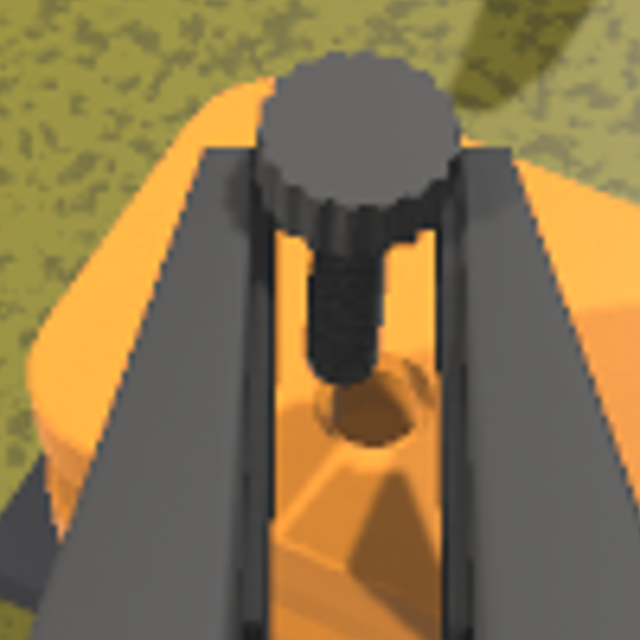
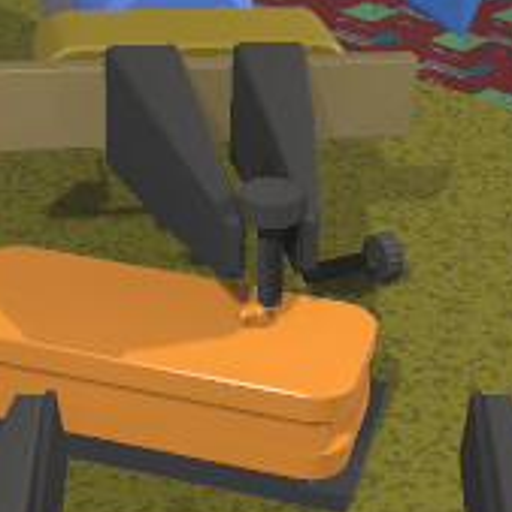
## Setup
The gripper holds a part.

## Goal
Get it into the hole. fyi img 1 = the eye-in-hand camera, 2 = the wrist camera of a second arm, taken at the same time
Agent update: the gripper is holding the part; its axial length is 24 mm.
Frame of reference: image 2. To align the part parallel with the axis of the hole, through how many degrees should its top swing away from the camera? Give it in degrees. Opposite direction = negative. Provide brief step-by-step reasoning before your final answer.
Tip at (269, 301)
20 mm back along its center line: (270, 209)
If it were straight, that would be at (275, 208)
The difference has a component of 1.0 px nearer to the camera
At about 2.41 px/mm, that's 1.0 / 2.41 = 0.4 mm
Its top leans asin(0.4 / 20) = 1° that way, so its tip points further from the camera
=> 1

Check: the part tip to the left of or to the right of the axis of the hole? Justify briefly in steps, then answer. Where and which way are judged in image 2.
Tip at (269, 301), hole at (256, 317)
Gap along the axis ≈ 4.0 mm
Pushed straight in, it lands at (268, 319)
Its miss has a component of 11.8 px to the right
Scale that way ≈ 5.13 px/mm
Offset = 11.8 / 5.13 = 2.3 mm
=> right

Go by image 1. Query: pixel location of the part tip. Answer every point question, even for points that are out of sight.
(341, 357)

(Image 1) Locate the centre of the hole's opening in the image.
(374, 400)

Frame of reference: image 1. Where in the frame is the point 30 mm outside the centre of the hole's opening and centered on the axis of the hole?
(377, 115)

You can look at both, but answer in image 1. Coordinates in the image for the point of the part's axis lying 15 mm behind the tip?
(352, 218)

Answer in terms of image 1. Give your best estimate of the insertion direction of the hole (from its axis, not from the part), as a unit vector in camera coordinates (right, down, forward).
[0.00, 0.62, 0.79]

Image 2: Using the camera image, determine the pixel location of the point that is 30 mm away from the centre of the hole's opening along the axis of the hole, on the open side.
(265, 177)

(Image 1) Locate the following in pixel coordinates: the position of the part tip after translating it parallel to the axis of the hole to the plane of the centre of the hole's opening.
(341, 390)

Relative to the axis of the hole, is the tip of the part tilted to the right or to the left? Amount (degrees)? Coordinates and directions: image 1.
3° left
